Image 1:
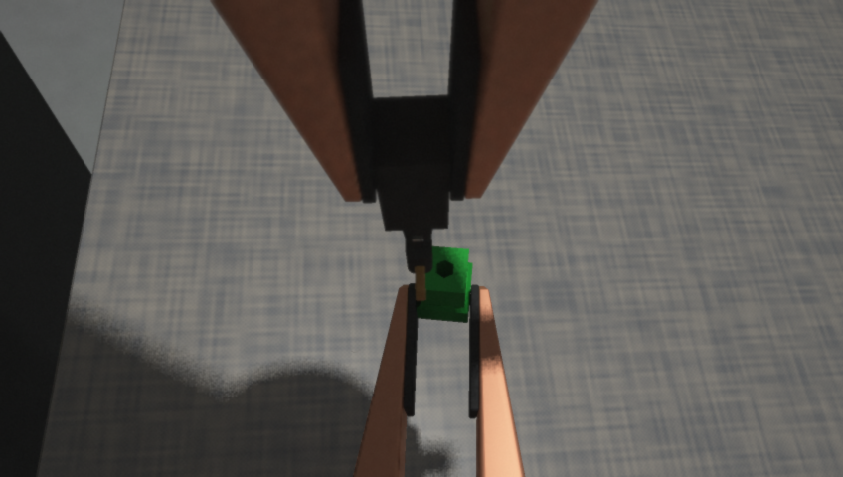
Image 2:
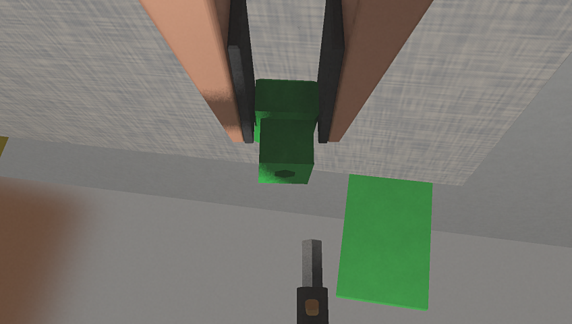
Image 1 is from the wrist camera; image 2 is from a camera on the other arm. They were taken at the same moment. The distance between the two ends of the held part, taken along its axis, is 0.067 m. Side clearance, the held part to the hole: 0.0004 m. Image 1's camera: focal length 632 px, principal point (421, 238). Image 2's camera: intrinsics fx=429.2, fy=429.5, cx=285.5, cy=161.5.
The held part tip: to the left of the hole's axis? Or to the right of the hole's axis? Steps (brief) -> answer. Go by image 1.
Tip at (420, 263), hole at (444, 268)
Gap along the axis ≈ 19.2 mm
Pushed straight in, it lands at (423, 289)
Its miss has a component of 22.7 px left
Scale that way ≈ 3.36 px/mm
Offset = 22.7 / 3.36 = 6.8 mm
Answer: Left

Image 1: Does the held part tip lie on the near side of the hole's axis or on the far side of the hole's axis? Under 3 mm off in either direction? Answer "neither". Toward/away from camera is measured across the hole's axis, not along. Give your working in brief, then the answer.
Image 1: tip at (420, 263), hole at (444, 268)
Image 2: tip at (311, 242), hole at (284, 174)
Let g be the gap along the axis, d the offset away from image 1's camera, and s the offset to the right in image 1
s ≈ -6.8 mm
In image 1 it looks 1.5 mm out along the axis: 0.39 g + 0.92 d + 0.04 s = 1.5
In image 2 it looks 15.5 mm out along the axis: 0.93 g + 0.36 d + 0.03 s = 15.5
Solving: g = 19.3 mm, d = -6.3 mm
Answer: Near side

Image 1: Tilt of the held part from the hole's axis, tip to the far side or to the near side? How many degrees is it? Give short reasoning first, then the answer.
Tip at (420, 263)
50 mm back along its center line: (414, 177)
If it were straight, that would be at (411, 161)
The difference has a component of 15.2 px to the near side
At about 4.35 px/mm, that's 15.2 / 4.35 = 3.5 mm
Its rear end leans asin(3.5 / 50) = 4° that way, so its tip points to the far side
Answer: Far side, 4 degrees
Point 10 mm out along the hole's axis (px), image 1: (444, 255)
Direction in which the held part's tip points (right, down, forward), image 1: [0.02, 0.37, 0.93]
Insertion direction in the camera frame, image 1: [0.03, 0.44, 0.90]
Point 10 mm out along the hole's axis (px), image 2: (284, 211)
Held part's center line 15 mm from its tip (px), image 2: (312, 310)
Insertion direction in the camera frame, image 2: [0.00, -0.92, 0.39]
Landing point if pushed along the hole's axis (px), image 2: (310, 164)
